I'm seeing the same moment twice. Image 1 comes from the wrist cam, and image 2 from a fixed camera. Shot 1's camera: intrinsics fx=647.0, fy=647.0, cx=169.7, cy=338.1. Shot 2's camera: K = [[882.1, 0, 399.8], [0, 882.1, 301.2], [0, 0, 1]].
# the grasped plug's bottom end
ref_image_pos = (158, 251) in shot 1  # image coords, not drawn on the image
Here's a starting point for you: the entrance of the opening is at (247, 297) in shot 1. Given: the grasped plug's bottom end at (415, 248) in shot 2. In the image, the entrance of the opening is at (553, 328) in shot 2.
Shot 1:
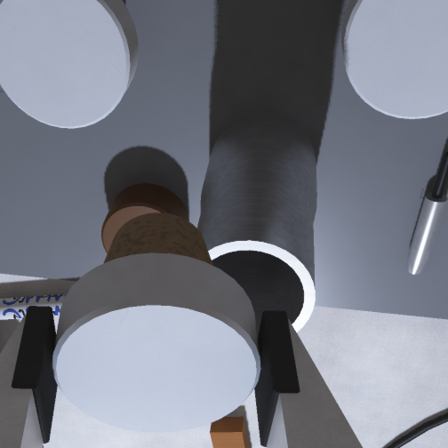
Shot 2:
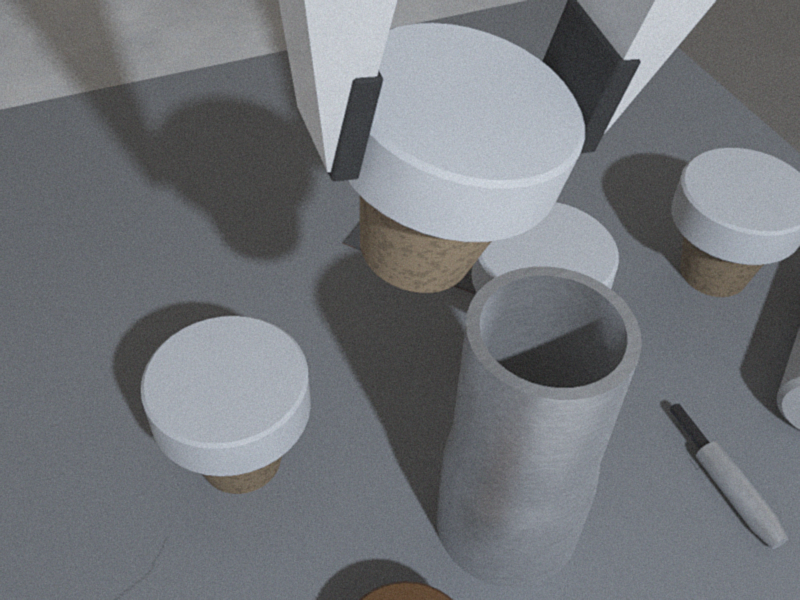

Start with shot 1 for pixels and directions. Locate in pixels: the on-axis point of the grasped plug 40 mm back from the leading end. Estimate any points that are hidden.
(156, 367)

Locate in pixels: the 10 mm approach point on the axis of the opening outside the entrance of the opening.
(245, 317)

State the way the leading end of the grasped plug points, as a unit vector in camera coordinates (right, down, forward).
[0.00, -0.74, 0.68]

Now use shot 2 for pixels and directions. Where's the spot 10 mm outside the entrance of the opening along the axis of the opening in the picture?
(560, 298)

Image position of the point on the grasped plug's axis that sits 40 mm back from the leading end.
(464, 106)

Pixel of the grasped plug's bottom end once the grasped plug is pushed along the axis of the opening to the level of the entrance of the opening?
(412, 291)

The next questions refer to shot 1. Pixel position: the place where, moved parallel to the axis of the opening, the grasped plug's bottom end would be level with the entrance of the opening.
(167, 224)

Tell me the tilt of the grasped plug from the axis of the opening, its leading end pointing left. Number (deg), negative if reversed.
10

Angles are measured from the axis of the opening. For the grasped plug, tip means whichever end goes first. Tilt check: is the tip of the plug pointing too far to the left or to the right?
left

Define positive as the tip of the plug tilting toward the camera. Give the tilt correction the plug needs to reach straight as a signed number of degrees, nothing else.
-6

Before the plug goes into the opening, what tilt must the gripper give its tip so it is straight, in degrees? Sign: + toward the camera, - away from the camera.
-6°

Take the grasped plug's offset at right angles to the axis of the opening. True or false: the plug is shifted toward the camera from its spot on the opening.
True

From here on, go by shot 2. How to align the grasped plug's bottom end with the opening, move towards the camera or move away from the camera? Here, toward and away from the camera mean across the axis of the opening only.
towards
